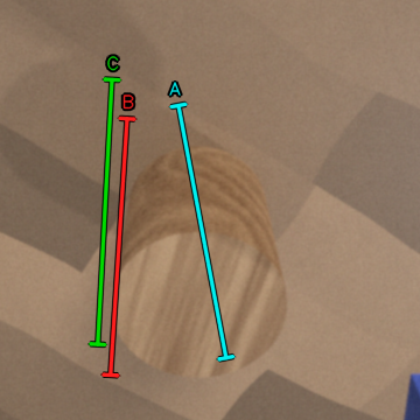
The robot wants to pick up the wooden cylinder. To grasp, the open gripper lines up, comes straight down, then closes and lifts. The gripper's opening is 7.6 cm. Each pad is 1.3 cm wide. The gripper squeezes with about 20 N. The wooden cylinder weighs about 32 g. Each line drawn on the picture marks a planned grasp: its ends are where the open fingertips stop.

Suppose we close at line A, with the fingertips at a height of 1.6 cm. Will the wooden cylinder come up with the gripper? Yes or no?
Yes
